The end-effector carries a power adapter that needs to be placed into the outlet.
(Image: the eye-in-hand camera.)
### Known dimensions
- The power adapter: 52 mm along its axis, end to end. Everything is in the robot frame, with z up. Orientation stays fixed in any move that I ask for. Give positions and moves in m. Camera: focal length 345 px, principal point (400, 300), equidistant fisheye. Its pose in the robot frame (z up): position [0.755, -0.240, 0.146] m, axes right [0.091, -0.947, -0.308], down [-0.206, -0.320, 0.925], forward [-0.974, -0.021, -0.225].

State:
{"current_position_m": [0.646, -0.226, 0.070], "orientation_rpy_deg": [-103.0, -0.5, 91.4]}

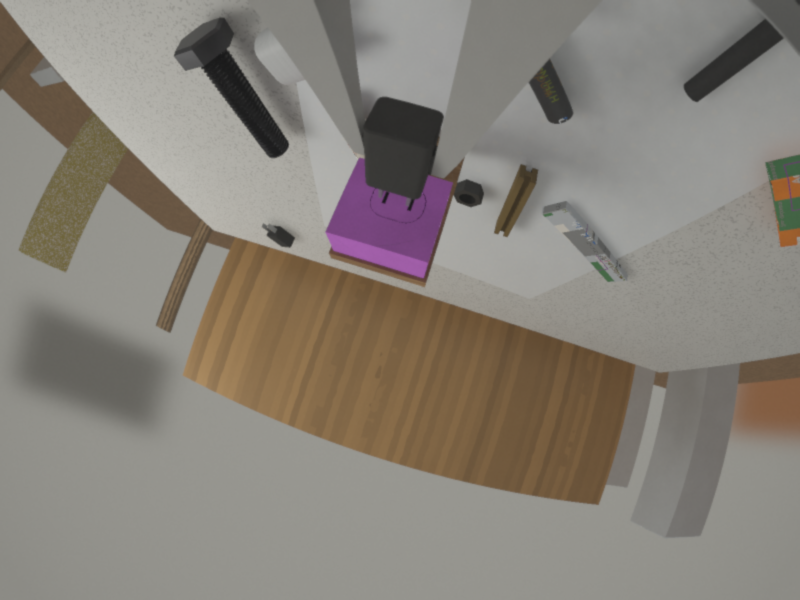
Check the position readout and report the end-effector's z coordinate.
0.070
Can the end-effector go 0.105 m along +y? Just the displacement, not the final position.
[0.000, 0.105, 0.000]
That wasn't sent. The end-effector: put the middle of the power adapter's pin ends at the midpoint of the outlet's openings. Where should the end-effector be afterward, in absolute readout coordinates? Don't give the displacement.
[0.637, -0.227, 0.067]
